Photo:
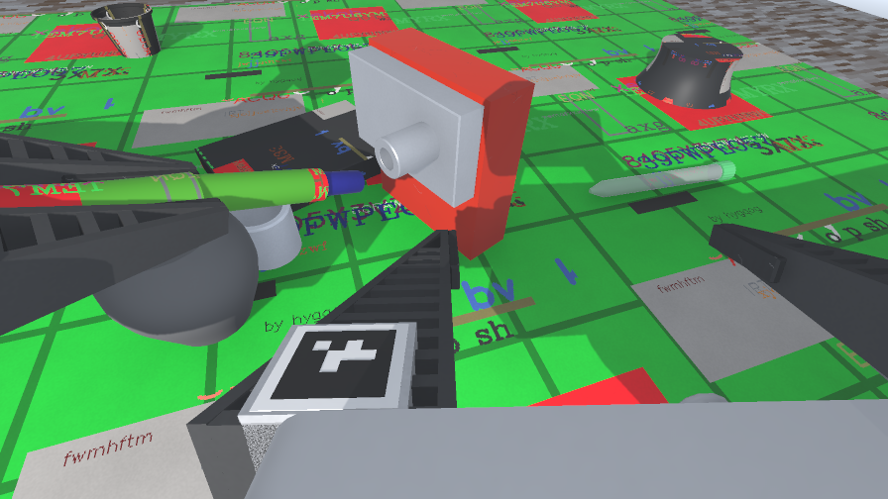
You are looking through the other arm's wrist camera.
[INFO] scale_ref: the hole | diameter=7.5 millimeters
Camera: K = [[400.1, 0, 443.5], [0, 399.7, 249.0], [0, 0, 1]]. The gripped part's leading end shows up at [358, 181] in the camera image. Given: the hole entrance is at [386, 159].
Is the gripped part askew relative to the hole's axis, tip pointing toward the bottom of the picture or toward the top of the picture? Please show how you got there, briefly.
Tip at [358, 181]
50 mm back along its center line: [160, 197]
If it were straight, that would be at [180, 261]
The difference has a component of 63.6 px toward the top of the picture
At about 4.72 px/mm, that's 63.6 / 4.72 = 13.5 mm
Its tail end leans asin(13.5 / 50) = 16° that way, so its tip points toward the bottom of the picture
Answer: down
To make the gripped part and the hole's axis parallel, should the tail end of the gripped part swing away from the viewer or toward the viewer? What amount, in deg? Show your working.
If it were straight, the gripped part would be seen about 68° from end-on
It's seen about 54° from end-on
Its tail end leans 68 - 54 = 14° toward the viewer, so its tip points away from the viewer
Answer: away, 14°
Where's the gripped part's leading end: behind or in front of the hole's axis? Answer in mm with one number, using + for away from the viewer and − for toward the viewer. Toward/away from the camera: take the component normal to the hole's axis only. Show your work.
Tip at [358, 181], hole at [386, 159]
Gap along the axis ≈ 13.6 mm
Pushed straight in, it lands at [394, 164]
Its miss has a component of 5.7 px toward the viewer
Scale that way ≈ 1.46 px/mm
Offset = 5.7 / 1.46 = 3.9 mm
Answer: -3.9
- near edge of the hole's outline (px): [391, 157]
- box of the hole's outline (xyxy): [379, 148, 393, 170]
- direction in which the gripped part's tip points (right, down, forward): [0.67, -0.19, 0.72]
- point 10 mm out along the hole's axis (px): [359, 170]
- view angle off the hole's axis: 63°
